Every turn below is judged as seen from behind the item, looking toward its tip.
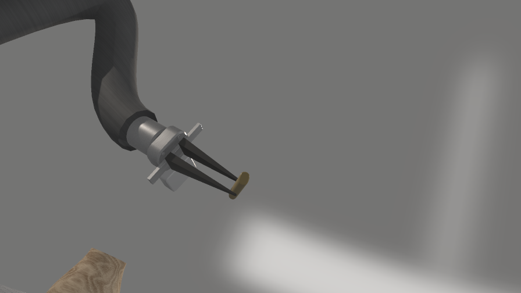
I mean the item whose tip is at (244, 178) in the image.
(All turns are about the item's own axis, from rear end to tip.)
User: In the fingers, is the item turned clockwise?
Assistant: Yes

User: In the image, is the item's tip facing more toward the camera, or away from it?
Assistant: Toward
